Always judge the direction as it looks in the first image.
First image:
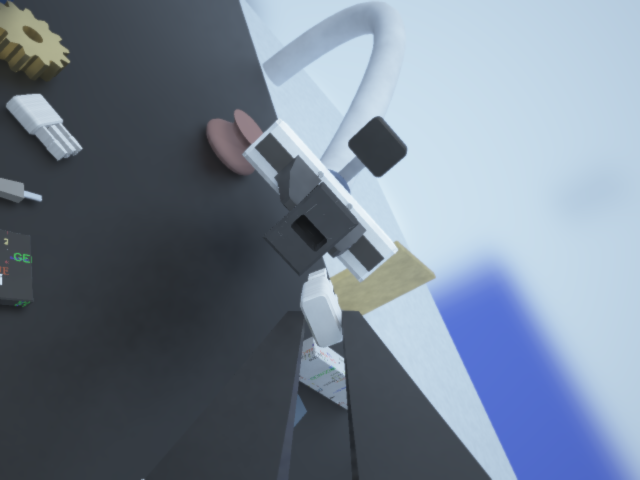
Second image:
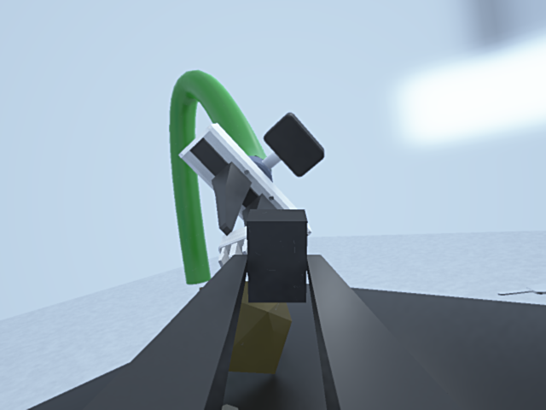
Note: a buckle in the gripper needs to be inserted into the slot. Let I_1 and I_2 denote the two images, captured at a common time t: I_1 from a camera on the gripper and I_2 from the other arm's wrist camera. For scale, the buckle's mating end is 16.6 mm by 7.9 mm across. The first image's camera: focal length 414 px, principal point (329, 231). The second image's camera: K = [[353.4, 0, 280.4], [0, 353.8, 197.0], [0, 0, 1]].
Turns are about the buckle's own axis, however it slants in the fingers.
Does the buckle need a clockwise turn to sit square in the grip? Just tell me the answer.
Yes
